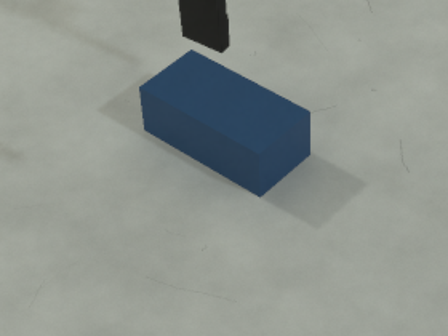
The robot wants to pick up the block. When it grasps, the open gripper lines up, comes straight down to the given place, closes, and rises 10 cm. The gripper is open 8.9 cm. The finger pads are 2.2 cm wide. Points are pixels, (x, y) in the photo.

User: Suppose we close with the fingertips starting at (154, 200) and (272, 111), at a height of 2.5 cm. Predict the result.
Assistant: A finger hits the block on the way in.
